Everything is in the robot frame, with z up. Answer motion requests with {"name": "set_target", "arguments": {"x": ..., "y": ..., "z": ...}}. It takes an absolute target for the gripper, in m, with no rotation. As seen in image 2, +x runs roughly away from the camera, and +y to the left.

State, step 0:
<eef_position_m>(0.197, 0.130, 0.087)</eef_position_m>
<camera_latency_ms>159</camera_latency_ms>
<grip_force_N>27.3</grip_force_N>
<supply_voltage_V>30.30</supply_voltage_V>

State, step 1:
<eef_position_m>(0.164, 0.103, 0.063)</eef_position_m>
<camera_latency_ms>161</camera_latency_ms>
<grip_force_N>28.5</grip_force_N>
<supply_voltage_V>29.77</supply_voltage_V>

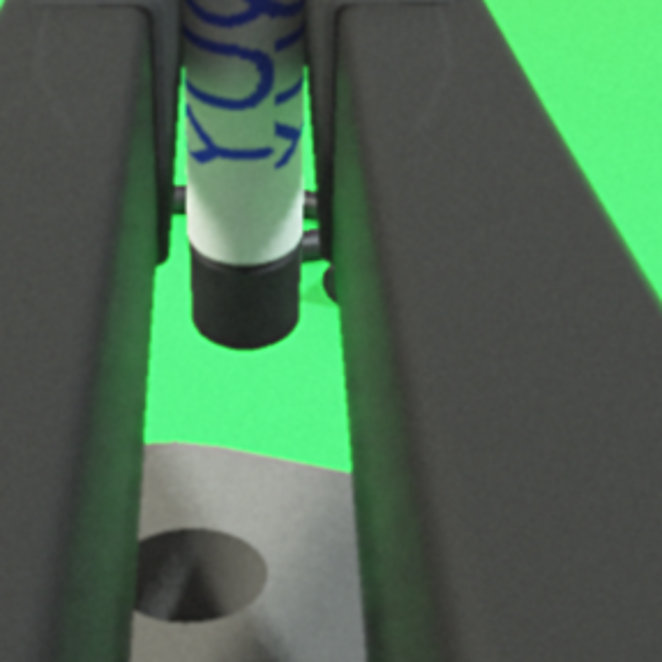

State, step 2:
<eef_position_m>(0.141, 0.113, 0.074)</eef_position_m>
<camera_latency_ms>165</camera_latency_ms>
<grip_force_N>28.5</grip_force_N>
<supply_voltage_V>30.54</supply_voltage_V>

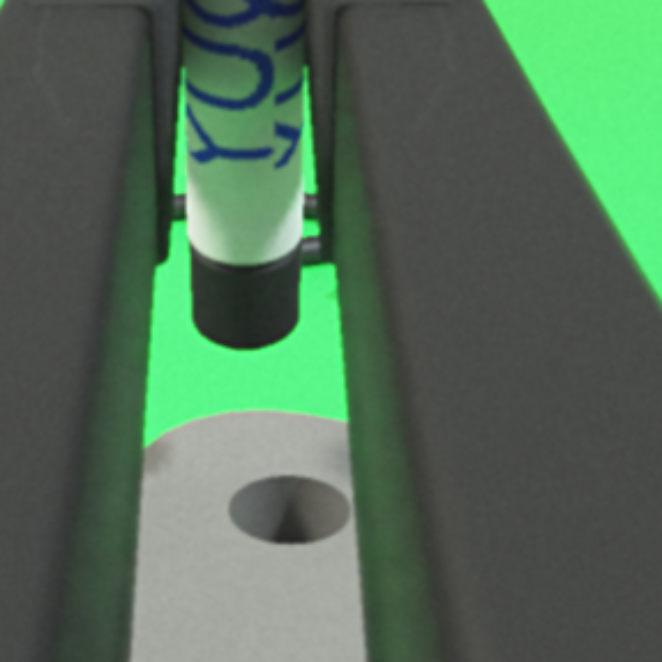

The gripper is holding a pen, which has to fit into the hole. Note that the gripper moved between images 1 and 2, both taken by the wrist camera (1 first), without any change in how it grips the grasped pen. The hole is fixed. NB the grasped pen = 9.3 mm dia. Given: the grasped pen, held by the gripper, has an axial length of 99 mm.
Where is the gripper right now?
(0.141, 0.113, 0.074)

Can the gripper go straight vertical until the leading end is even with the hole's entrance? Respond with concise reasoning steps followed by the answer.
Now at (0.141, 0.113, 0.074)
Move by (0.000, 0.000, -0.013)
x: 0.141 + 0.000 = 0.141
y: 0.113 + 0.000 = 0.113
z: 0.074 - 0.013 = 0.061
Answer: {"name": "set_target", "arguments": {"x": 0.141, "y": 0.113, "z": 0.061}}
